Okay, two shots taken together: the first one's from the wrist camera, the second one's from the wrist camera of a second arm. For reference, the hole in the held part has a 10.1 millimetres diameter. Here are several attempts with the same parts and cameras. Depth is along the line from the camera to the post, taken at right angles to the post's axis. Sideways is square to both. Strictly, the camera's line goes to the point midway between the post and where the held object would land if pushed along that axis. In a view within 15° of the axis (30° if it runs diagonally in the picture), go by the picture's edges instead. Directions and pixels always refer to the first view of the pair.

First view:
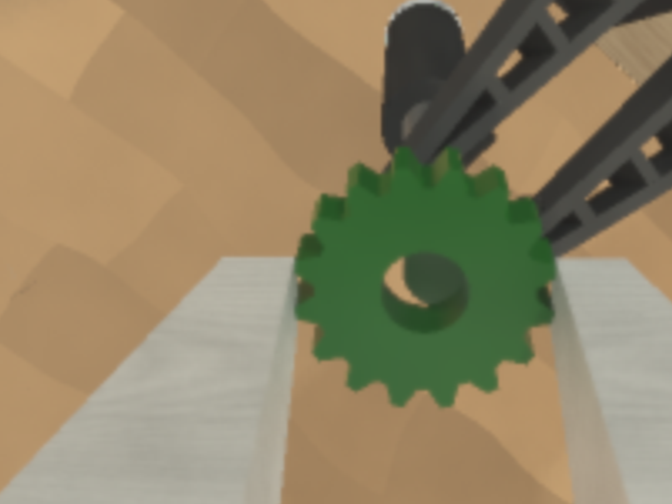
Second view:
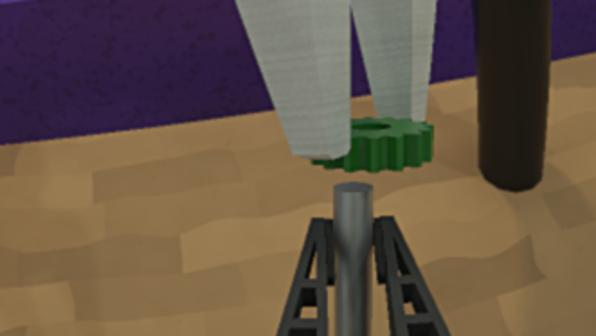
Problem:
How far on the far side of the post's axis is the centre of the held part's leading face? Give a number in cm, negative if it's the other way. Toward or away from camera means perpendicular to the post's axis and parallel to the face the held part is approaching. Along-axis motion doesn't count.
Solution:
-0.39
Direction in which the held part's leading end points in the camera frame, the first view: [0.00, -0.34, 0.94]

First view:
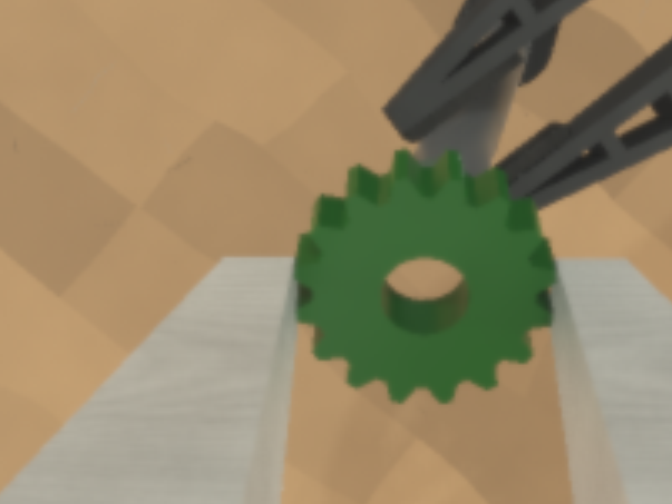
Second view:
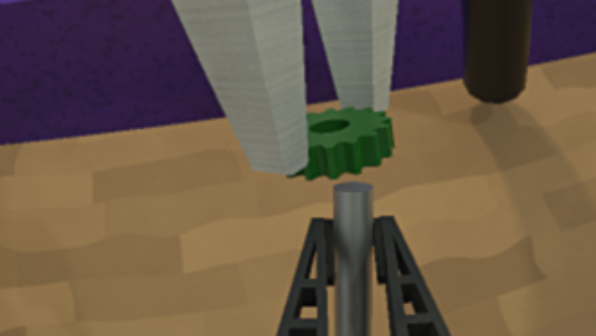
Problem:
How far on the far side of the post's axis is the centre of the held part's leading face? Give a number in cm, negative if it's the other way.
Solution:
0.55
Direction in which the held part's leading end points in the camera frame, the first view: [0.00, -0.45, 0.89]

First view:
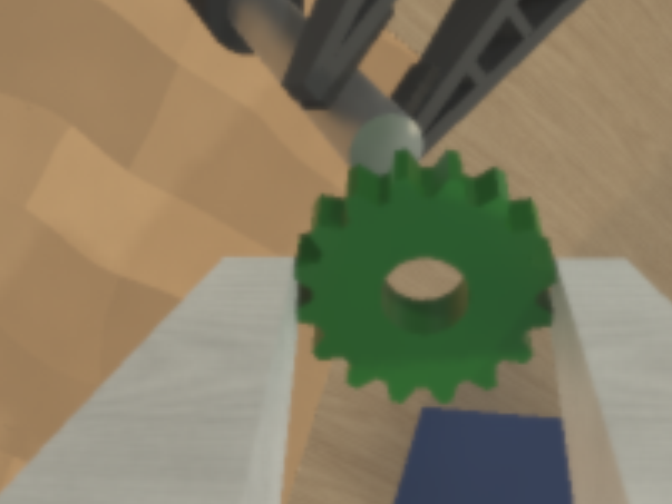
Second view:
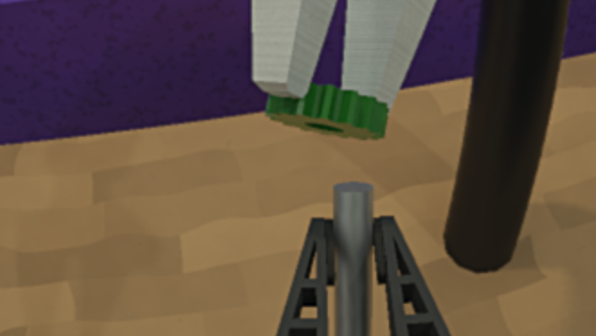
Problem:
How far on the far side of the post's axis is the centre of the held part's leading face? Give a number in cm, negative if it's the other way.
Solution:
0.67
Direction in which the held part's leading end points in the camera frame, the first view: [0.00, -0.45, 0.89]

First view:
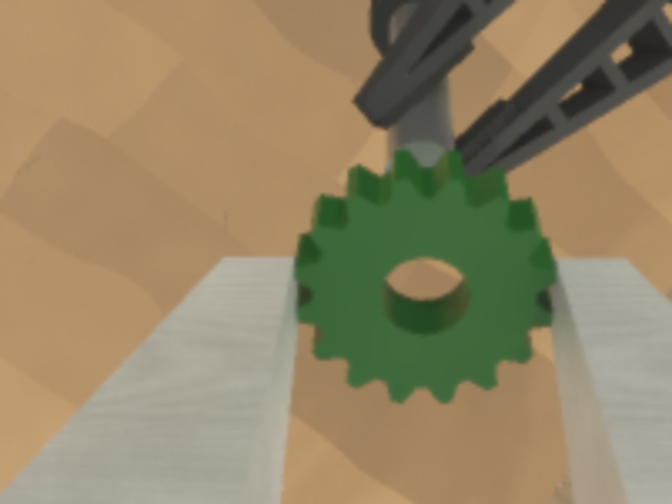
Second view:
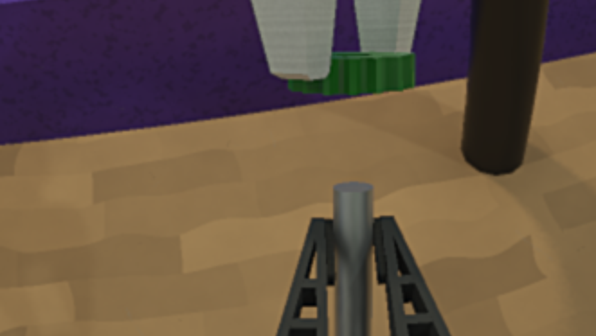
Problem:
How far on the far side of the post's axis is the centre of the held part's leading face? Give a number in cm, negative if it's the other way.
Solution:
0.00
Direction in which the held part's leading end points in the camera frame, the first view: [0.00, -0.45, 0.89]

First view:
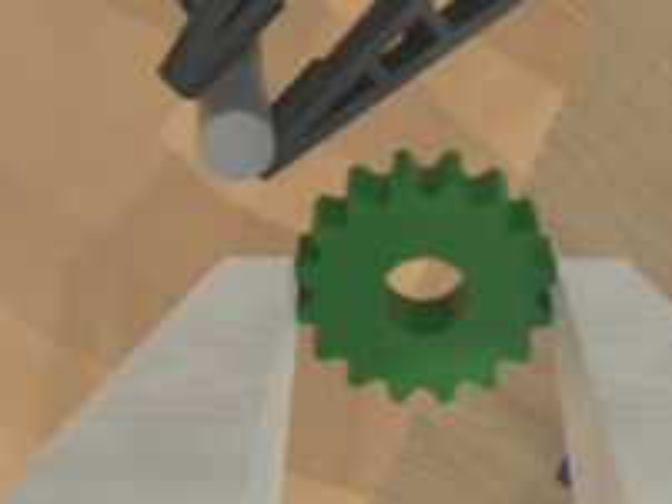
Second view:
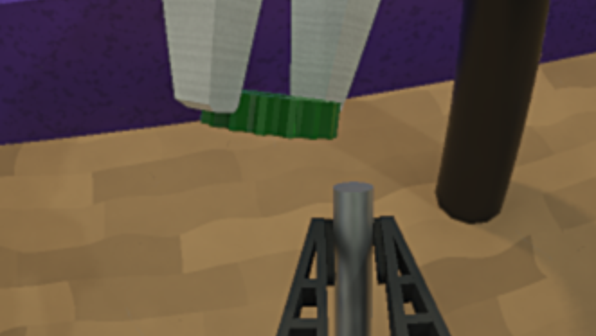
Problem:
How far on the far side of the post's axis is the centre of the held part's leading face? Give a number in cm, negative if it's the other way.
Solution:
1.16
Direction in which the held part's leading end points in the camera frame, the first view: [0.00, -0.45, 0.89]

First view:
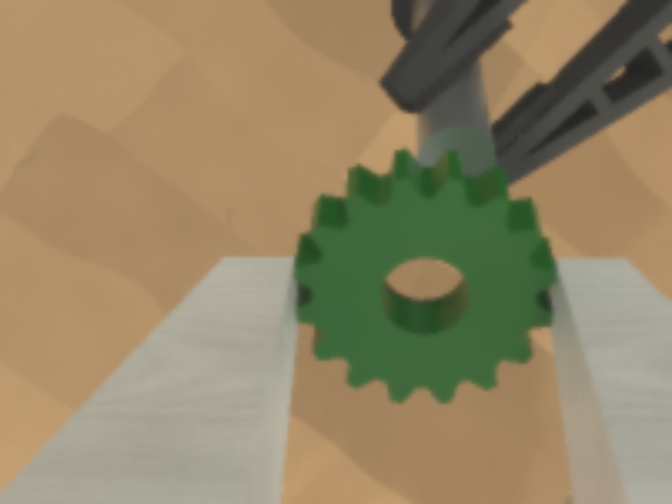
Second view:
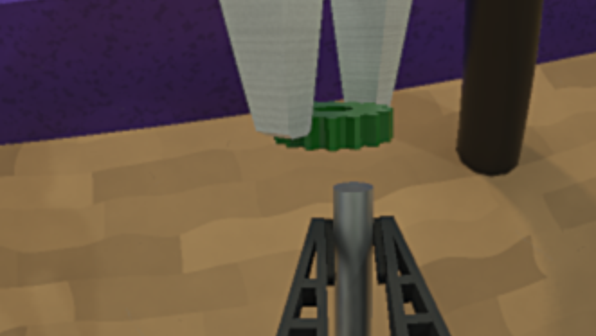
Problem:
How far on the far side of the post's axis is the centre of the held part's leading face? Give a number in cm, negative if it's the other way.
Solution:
0.80
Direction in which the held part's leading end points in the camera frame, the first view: [0.00, -0.45, 0.89]
